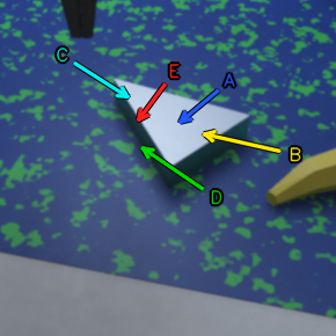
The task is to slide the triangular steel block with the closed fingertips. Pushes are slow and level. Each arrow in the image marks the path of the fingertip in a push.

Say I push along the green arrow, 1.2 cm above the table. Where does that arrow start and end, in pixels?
From (202, 188) to (143, 148)

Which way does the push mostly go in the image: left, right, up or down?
left

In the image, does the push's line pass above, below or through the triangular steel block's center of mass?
Below it

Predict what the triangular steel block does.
It slides, and turns clockwise by about 35° (seen from above).
